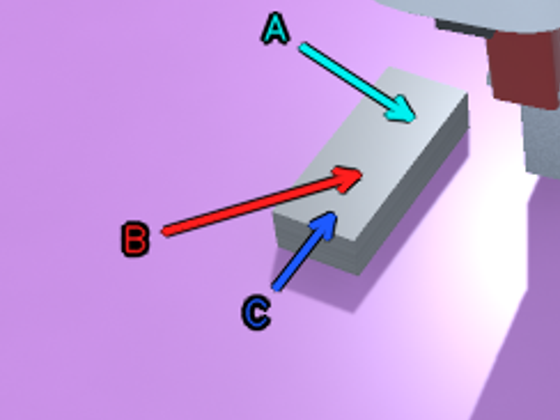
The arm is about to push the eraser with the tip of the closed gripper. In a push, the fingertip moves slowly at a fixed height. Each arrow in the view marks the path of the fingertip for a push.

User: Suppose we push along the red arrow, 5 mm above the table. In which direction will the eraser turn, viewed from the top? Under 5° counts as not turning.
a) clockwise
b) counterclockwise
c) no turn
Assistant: b
